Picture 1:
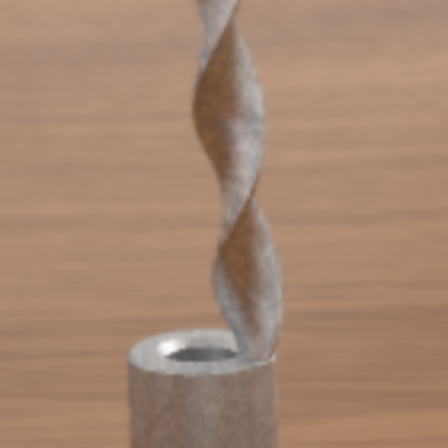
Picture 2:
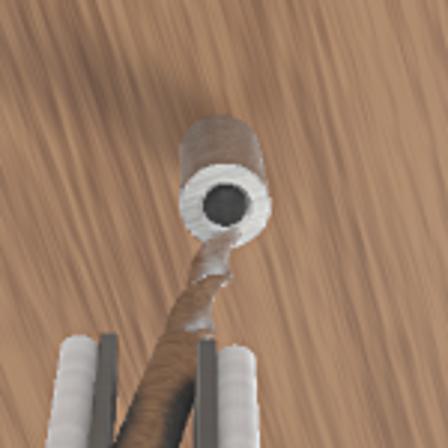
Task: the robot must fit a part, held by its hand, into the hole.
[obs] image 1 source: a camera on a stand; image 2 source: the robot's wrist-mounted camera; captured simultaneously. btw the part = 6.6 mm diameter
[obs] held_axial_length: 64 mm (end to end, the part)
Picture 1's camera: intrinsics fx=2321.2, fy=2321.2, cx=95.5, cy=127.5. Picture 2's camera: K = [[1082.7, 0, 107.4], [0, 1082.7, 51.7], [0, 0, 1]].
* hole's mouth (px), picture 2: (225, 207)
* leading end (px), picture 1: (255, 347)

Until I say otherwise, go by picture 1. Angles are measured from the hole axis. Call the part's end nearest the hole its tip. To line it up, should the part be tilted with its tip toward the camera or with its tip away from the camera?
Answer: Tilt it 9° with its tip toward the camera.

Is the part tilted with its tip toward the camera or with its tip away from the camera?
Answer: It's tilted 9° with its tip away from the camera.
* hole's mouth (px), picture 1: (201, 349)
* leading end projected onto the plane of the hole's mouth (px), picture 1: (255, 353)
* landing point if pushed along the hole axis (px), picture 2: (223, 239)

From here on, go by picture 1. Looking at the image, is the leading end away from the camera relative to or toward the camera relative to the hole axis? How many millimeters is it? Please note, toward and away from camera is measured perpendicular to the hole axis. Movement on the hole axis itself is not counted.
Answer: toward, 1.8 mm

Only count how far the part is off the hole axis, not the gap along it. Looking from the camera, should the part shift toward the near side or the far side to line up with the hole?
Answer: Far side
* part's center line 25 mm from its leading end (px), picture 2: (196, 313)
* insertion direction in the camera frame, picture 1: [0.04, 0.98, 0.19]
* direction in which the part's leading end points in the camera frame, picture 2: [0.24, -0.22, 0.94]
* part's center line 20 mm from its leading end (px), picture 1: (232, 145)

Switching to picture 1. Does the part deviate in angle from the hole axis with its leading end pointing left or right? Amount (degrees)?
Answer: right, 5°

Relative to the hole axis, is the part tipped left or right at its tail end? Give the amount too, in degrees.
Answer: left, 5°
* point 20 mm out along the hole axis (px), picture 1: (195, 138)
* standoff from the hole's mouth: 0.6 mm
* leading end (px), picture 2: (223, 241)

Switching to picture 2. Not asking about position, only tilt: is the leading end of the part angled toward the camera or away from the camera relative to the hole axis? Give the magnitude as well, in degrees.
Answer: away, 2°

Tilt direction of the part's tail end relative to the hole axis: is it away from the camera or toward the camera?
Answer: toward
